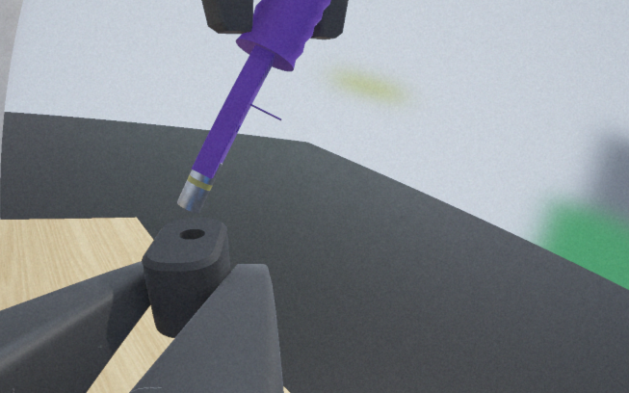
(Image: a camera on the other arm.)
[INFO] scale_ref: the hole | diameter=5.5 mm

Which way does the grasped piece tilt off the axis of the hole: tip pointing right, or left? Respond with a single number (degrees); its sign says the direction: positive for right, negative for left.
-30
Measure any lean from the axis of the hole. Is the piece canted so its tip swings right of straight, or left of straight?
Left
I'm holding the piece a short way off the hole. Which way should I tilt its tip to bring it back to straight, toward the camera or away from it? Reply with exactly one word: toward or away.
away
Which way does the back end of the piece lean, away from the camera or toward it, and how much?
Away from the camera, 6 degrees.
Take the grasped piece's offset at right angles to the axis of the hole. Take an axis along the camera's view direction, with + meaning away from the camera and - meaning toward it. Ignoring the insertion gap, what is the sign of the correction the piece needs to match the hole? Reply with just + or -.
+
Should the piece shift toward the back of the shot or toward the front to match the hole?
Toward the back
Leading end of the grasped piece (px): [188, 207]
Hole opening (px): [192, 234]
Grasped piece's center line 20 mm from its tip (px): [234, 112]
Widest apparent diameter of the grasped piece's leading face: 25 px
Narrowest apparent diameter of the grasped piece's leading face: 5 px
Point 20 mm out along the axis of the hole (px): [183, 136]
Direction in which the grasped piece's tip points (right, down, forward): [-0.45, 0.90, 0.00]
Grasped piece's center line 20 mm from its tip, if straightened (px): [180, 101]
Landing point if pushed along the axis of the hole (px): [191, 241]
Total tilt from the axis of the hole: 31°
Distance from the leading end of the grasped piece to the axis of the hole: 3.8 mm
